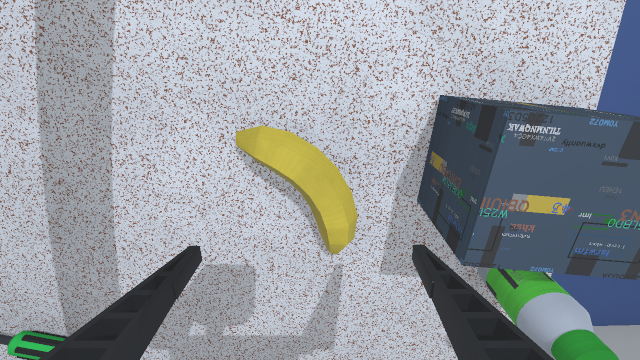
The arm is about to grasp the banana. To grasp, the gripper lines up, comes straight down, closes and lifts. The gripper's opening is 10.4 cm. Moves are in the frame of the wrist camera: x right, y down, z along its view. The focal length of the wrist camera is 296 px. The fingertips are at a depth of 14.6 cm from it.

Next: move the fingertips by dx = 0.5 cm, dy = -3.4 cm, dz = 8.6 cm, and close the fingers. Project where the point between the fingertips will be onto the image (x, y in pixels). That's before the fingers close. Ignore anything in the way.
(317, 182)

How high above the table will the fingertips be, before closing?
0.6 cm

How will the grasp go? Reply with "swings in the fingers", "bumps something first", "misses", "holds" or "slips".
holds

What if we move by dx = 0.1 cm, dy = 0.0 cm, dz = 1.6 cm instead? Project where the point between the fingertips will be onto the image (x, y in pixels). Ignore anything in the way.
(309, 245)
